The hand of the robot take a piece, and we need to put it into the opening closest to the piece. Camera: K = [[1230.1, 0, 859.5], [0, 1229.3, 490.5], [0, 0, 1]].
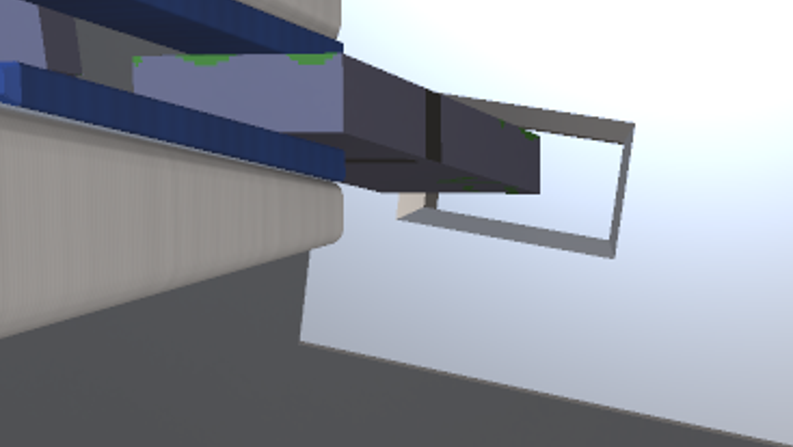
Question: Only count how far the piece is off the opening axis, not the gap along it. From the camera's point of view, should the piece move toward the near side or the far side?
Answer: Toward the near side.

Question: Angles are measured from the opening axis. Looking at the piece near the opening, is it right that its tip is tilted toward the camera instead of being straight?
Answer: No

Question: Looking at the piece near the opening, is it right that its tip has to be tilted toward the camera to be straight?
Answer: Yes

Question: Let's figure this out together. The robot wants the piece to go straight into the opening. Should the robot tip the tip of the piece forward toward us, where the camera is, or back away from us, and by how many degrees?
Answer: Forward toward us, 4 degrees.

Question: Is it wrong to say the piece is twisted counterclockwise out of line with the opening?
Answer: No

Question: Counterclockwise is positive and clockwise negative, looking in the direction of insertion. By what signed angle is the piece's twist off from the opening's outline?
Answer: +9°
